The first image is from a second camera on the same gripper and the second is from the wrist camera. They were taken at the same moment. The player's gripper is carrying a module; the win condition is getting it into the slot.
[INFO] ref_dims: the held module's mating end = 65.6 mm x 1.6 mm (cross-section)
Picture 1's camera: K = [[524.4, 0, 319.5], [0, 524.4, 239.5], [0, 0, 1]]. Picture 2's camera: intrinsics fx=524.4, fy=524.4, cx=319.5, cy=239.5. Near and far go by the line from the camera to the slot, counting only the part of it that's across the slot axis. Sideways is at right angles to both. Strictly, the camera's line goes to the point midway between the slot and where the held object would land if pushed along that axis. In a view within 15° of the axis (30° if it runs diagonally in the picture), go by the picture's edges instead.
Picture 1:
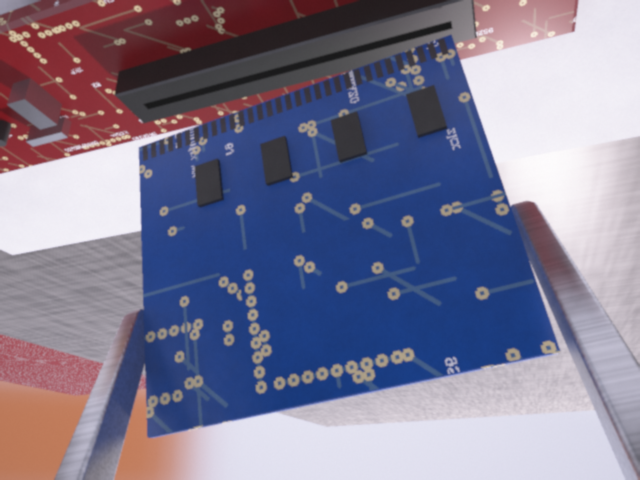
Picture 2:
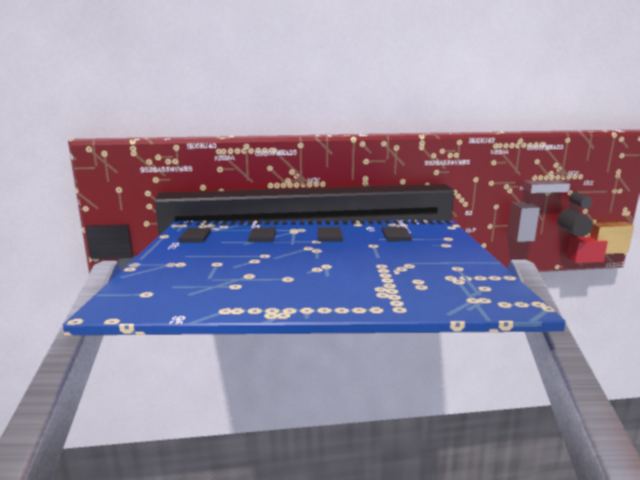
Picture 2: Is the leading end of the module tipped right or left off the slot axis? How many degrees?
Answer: Right, 5°

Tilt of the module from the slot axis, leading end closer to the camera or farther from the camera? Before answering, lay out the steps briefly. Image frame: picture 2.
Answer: Leading end at (314, 224)
50 mm back along its center line: (315, 305)
If it were straight, that would be at (356, 330)
The difference has a component of 36.2 px closer to the camera
At about 5.98 px/mm, that's 36.2 / 5.98 = 6.1 mm
Its rear end leans asin(6.1 / 50) = 7° that way, so its leading end points farther from the camera
=> Farther

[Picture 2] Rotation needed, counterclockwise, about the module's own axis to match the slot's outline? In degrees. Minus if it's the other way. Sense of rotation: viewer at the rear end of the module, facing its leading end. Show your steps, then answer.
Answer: Across its leading end, its midline runs from (179, 224) to (447, 223)
Matched to the slot, that would run from (179, 224) to (447, 223)
So it's rolled about 0°
=> 0
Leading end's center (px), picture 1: (284, 96)
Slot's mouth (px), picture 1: (285, 69)
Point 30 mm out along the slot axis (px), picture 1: (283, 199)
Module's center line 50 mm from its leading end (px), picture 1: (327, 349)
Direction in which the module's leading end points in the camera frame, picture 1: [-0.16, -0.91, 0.39]
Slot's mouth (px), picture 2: (310, 215)
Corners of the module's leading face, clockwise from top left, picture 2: (179, 221), (447, 220), (447, 226), (180, 228)
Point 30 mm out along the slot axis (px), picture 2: (328, 260)
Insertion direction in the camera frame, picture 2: [-0.14, -0.34, 0.93]
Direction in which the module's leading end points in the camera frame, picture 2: [-0.01, -0.27, 0.96]
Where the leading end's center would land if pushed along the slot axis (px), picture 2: (310, 215)
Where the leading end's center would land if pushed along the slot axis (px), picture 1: (284, 69)
